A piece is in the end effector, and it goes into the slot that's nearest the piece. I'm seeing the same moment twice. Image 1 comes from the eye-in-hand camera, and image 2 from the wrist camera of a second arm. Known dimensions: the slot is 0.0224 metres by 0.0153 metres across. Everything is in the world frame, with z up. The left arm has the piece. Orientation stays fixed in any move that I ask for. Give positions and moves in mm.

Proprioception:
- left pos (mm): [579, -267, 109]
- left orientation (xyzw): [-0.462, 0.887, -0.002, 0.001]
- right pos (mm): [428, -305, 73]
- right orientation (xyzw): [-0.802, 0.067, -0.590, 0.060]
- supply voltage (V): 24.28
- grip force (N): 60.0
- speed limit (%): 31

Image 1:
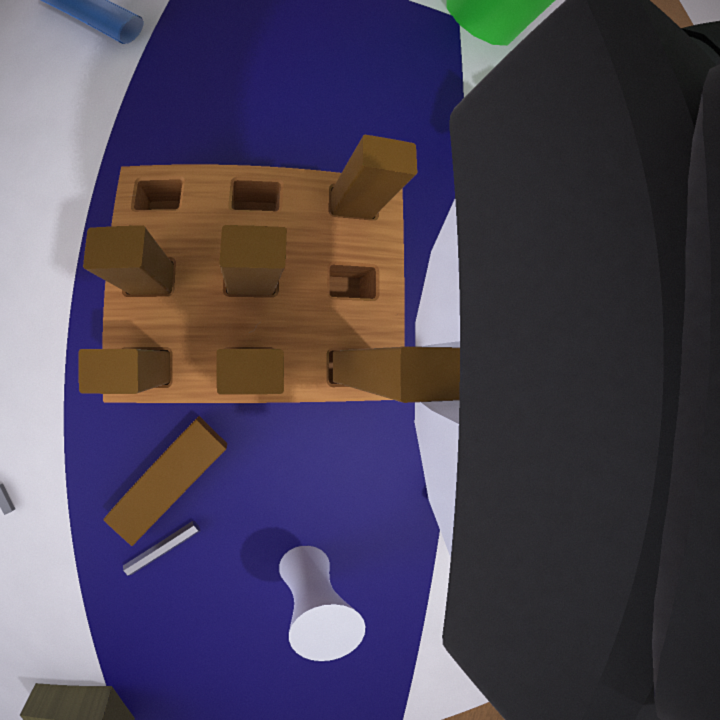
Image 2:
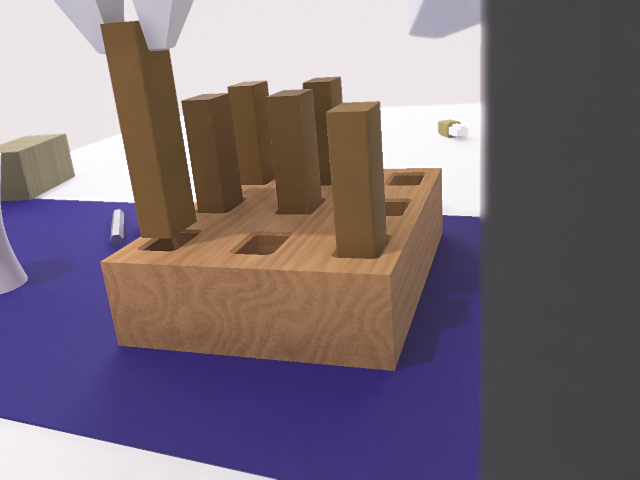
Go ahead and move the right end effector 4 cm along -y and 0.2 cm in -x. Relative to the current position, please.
[-2, -40, 0]
